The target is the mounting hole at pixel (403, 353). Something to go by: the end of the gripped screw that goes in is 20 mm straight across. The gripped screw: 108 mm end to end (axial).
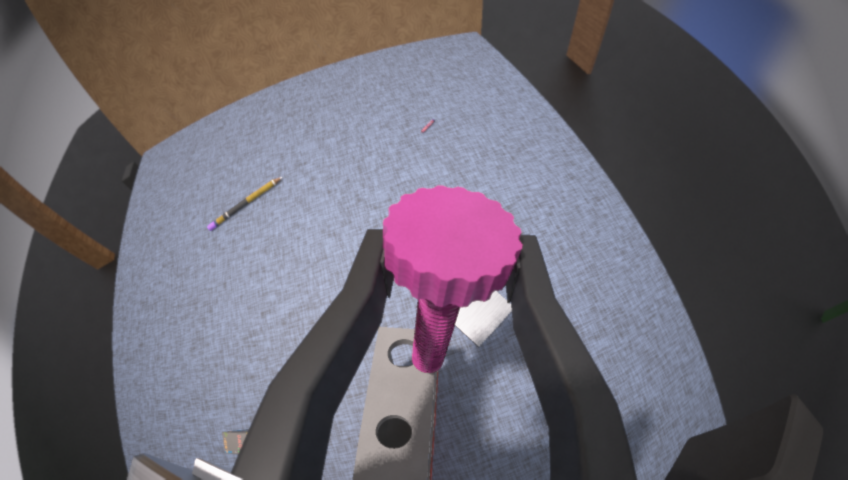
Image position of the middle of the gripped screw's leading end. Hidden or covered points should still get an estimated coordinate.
(427, 359)
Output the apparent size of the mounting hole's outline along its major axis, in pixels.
32
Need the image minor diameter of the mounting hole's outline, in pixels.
28
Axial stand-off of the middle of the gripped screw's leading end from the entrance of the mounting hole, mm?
11.4 mm
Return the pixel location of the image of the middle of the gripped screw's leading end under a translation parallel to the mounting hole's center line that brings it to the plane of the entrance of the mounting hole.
(428, 366)
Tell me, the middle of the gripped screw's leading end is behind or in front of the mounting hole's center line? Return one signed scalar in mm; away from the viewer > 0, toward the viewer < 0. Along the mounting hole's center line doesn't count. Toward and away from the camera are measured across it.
-12.0
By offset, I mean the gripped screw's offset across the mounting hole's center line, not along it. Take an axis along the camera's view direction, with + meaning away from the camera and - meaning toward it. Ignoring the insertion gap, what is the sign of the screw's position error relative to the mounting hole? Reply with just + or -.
-
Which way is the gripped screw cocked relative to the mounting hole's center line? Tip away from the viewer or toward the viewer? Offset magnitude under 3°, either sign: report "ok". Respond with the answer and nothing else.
ok
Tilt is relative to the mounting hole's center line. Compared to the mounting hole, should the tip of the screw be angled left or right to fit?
Right.
